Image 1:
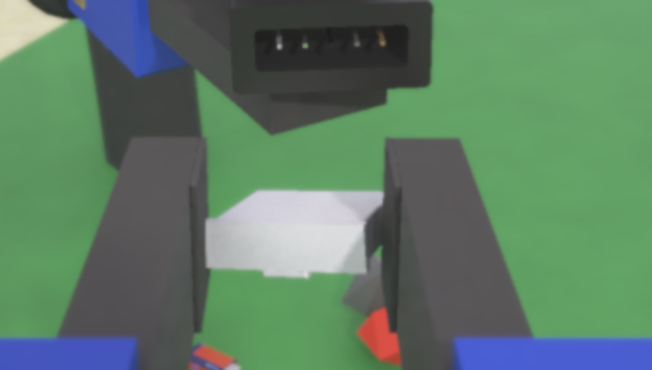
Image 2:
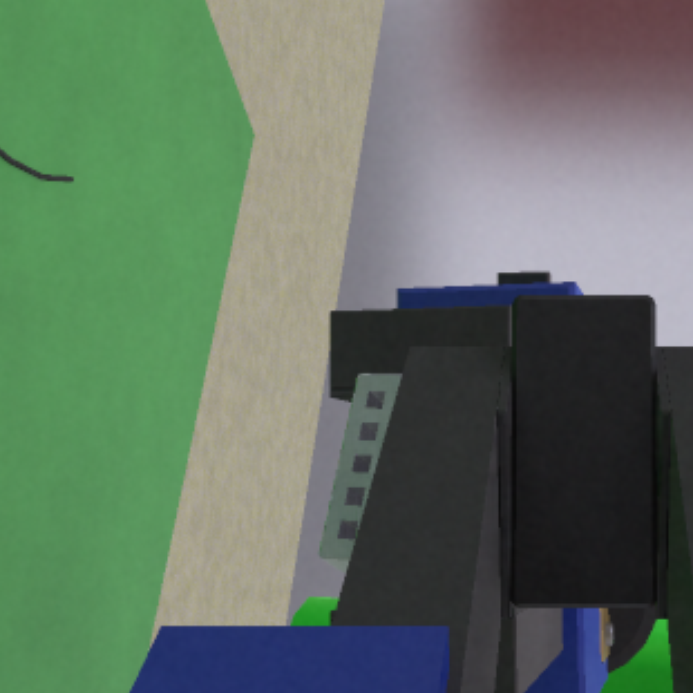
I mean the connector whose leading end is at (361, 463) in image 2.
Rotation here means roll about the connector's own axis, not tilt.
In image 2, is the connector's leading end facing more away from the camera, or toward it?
Toward

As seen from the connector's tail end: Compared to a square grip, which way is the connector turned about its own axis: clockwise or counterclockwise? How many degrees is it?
4° counterclockwise

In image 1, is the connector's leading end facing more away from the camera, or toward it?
Away
